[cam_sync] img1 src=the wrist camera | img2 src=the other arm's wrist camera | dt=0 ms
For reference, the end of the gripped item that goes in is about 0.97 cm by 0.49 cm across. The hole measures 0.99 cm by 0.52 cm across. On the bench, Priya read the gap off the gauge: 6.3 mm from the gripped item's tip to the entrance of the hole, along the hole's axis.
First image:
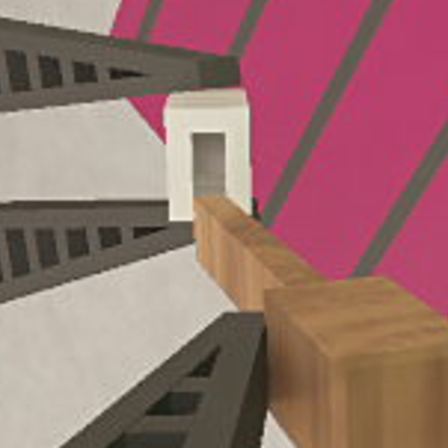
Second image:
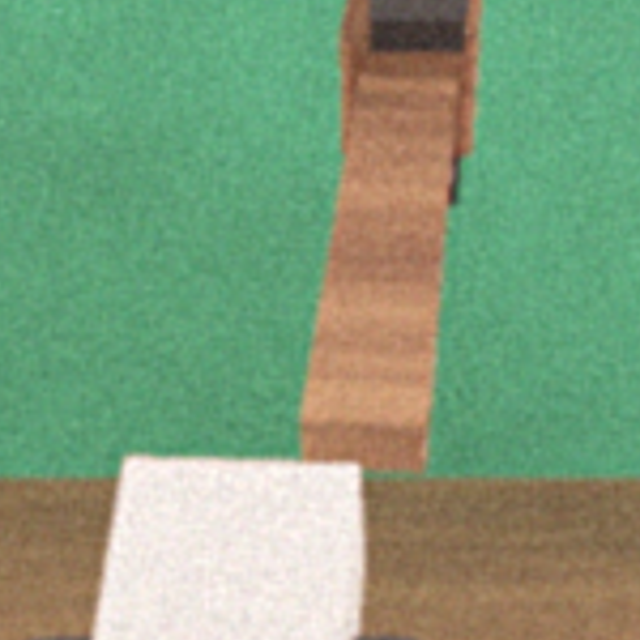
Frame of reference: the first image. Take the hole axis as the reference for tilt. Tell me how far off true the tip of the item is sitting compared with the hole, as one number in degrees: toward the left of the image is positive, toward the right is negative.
13.0°
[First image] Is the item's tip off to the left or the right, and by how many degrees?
The left, 13.0°
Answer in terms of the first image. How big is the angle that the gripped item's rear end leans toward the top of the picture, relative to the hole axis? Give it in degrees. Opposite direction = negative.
-0.6
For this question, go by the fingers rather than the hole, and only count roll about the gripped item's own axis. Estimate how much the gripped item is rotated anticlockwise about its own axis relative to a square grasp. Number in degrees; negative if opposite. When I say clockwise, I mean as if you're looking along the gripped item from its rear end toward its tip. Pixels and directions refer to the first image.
-0.2
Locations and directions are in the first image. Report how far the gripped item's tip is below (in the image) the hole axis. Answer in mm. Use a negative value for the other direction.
8.4
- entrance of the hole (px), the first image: (208, 164)
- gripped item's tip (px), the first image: (210, 227)
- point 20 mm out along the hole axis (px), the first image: (208, 190)
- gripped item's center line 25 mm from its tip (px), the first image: (254, 270)
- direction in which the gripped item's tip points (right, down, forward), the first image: [-0.34, -0.27, 0.90]
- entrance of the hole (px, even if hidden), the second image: (248, 510)
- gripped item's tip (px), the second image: (363, 448)
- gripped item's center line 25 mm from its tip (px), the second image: (386, 264)
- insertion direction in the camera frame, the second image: [-0.11, 0.85, -0.52]
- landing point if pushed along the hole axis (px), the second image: (357, 514)
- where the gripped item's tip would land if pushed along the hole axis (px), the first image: (210, 218)
